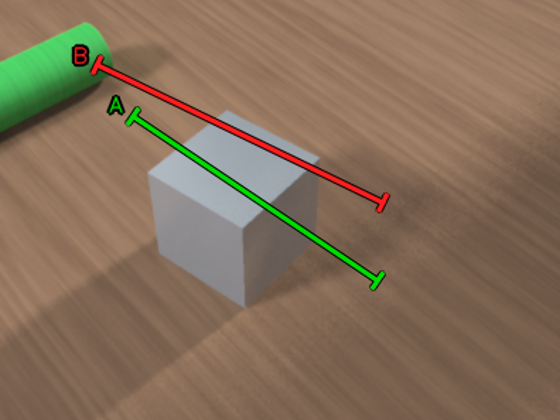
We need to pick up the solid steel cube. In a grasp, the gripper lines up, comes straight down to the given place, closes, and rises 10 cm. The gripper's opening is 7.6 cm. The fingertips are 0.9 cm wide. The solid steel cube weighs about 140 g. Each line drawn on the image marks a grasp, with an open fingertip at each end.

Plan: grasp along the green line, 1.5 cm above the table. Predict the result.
It's held firmly, and lifts cleanly.
